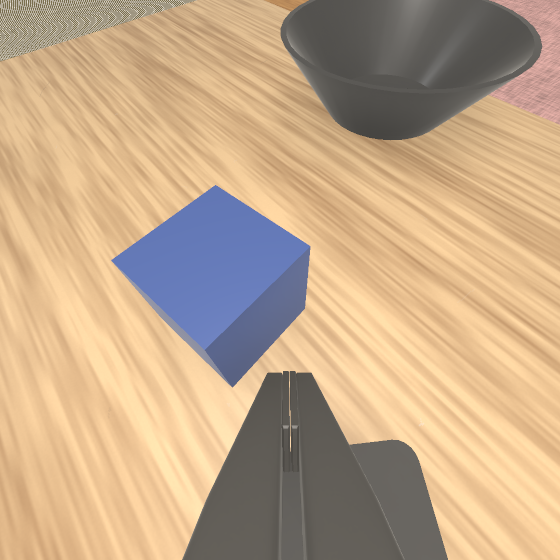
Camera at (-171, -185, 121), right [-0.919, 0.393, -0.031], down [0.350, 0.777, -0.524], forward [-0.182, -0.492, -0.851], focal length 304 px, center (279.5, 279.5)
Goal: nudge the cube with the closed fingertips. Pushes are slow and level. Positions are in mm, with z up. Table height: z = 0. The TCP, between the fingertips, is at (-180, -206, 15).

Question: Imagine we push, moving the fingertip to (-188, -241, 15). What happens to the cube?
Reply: It slides, and turns counterclockwise by about 25° (seen from above).

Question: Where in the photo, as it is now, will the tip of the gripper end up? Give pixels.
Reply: (271, 295)

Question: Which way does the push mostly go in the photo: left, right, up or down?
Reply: up

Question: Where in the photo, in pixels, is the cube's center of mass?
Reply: (224, 288)

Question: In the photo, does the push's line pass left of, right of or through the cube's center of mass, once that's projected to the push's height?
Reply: Right of it

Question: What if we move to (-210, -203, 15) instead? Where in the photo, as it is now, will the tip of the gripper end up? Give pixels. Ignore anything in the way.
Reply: (370, 361)

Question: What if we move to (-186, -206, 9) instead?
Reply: (304, 386)

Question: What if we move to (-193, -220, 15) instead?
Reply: (306, 338)
